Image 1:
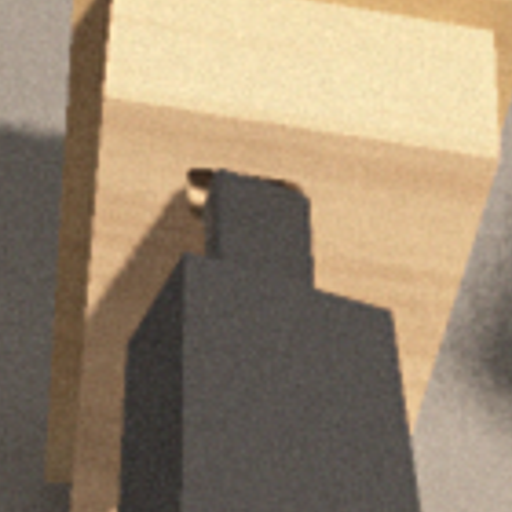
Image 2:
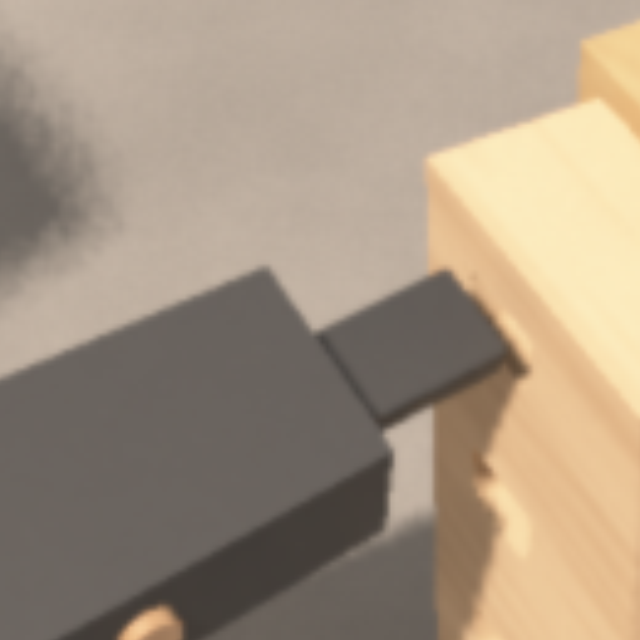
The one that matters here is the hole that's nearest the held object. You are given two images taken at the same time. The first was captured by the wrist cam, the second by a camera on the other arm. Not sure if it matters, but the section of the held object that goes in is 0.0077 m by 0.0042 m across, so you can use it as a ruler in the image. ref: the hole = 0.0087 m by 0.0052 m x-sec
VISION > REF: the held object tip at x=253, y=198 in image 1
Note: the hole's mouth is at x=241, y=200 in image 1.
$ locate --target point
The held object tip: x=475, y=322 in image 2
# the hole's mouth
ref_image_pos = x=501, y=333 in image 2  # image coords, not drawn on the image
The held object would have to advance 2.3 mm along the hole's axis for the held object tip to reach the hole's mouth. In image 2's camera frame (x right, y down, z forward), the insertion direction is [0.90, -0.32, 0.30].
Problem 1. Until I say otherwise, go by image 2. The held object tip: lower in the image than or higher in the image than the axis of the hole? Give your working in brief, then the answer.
Tip at x=475, y=322, hole at x=501, y=333
Gap along the axis ≈ 2.3 mm
Pushed straight in, it lands at x=505, y=311
Its miss has a component of 19.4 px toward the top of the picture
Scale that way ≈ 14.79 px/mm
Offset = 19.4 / 14.79 = 1.3 mm
=> higher
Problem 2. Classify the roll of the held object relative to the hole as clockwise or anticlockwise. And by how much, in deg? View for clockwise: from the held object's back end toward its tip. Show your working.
Across its tip, its midline runs from x=445, y=280 to x=506, y=365
Matched to the hole, that would run from x=445, y=290 to x=506, y=355
So it's rolled about 16° clockwise
=> 16° clockwise
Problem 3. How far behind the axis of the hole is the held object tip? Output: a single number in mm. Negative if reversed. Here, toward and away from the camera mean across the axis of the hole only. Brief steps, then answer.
Image 2: tip at x=475, y=322, hole at x=501, y=333
Image 1: tip at x=253, y=198, hole at x=241, y=200
Let g be the gap along the axis, d the offset away from image 2's camera, and s the offset downward in image 2
s ≈ -1.3 mm
In image 2 it looks 1.3 mm out along the axis: 0.94 g + 0.35 d = 1.3
In image 1 it looks 0.9 mm across the axis (right is positive): -0.75 d + 0.66 s = 0.9
Solving: g = 2.3 mm, d = -2.3 mm
=> -2.3
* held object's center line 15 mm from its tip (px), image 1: x=260, y=366
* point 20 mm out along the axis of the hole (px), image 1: x=232, y=406
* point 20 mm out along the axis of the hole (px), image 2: x=233, y=432
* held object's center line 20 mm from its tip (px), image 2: x=216, y=454
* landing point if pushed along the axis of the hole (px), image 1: x=253, y=176
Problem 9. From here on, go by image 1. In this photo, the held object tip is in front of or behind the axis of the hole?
in front
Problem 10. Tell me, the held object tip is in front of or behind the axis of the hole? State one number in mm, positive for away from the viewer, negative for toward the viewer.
-2.5
